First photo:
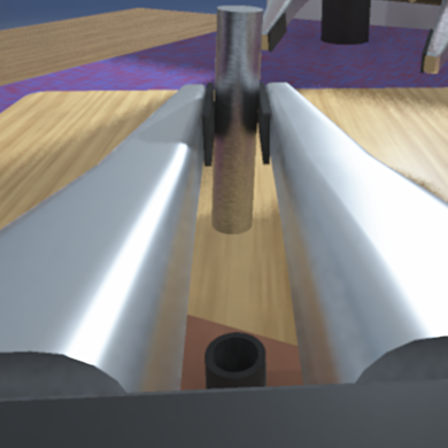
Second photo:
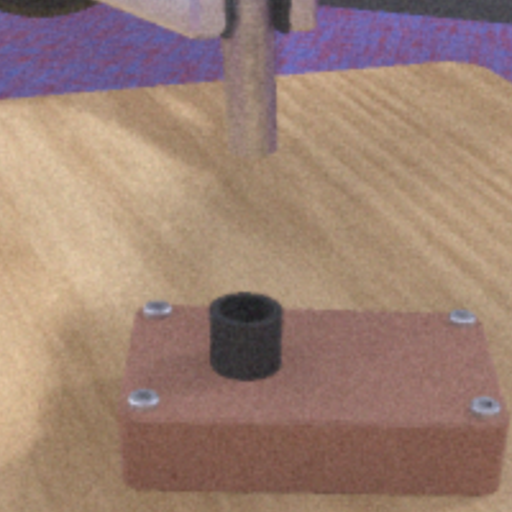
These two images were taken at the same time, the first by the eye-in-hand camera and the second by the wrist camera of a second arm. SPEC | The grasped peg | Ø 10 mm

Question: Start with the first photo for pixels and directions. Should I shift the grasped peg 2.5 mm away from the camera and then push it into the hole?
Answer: Not yet. That move goes the wrong way. Swing the grasped peg's back end 3.3° left, pivoting on its leading end. Shift the grasped peg 2.5 mm towards the camera. Then push it straight in.
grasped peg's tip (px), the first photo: [231, 223]
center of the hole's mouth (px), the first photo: [235, 354]
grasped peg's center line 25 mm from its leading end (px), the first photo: [235, 126]
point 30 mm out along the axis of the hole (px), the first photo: [232, 253]
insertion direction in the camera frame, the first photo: [0.01, 0.96, 0.30]
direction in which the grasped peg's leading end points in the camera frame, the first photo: [-0.05, 0.95, 0.29]
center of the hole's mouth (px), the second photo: [246, 308]
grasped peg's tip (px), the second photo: [252, 148]
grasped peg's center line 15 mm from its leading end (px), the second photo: [249, 71]
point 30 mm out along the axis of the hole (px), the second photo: [247, 175]
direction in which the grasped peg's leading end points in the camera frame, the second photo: [-0.01, 0.79, 0.62]
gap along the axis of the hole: 36.6 mm
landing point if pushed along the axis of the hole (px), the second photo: [251, 313]
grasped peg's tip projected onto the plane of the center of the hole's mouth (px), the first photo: [235, 346]
